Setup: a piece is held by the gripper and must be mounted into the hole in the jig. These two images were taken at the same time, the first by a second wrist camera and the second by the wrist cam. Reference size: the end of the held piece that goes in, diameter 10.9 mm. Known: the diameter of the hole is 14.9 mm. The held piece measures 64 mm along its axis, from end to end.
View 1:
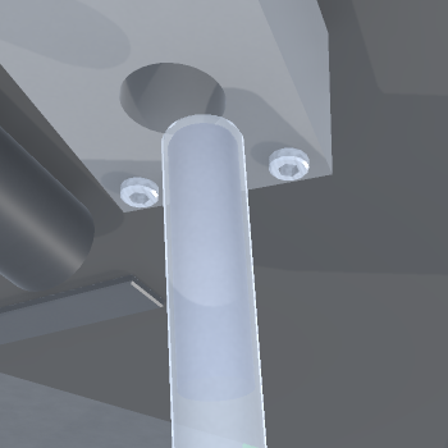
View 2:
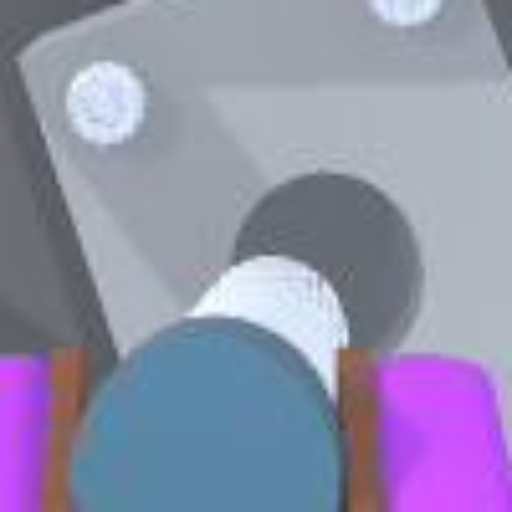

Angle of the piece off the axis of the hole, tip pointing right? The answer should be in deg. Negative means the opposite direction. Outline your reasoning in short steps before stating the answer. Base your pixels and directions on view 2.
Tip at x=273, y=334
50 mm back along its center line: x=224, y=437
If it were straight, that would be at x=301, y=506
The difference has a component of 76.4 px left
At about 18.69 px/mm, that's 76.4 / 18.69 = 4.1 mm
Its tail end leans asin(4.1 / 50) = 5° that way, so its tip points right
Answer: +5
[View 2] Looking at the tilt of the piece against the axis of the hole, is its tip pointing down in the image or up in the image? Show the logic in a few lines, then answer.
Tip at x=273, y=334
50 mm back along its center line: x=224, y=437
If it were straight, that would be at x=301, y=506
The difference has a component of 67.3 px up in the image
At about 20.35 px/mm, that's 67.3 / 20.35 = 3.3 mm
Its tail end leans asin(3.3 / 50) = 4° that way, so its tip points down in the image
Answer: down
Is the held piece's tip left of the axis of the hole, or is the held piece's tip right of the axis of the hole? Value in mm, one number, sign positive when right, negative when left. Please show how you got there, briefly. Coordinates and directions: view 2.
Tip at x=273, y=334, hole at x=327, y=274
Gap along the axis ≈ 8.3 mm
Pushed straight in, it lands at x=270, y=315
Its miss has a component of 57.6 px left
Scale that way ≈ 13.01 px/mm
Offset = 57.6 / 13.01 = 4.4 mm
Answer: -4.4
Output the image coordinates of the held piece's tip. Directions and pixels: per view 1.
x=202, y=136
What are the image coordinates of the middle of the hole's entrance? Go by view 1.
x=173, y=100
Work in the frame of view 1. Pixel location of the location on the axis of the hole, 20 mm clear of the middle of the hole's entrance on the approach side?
x=165, y=222
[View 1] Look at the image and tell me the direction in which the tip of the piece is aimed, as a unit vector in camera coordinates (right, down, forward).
[-0.07, -0.93, 0.36]
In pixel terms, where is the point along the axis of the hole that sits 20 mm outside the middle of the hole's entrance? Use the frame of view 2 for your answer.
x=342, y=320
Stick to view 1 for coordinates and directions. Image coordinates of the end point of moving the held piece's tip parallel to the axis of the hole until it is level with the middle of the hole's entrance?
x=204, y=87
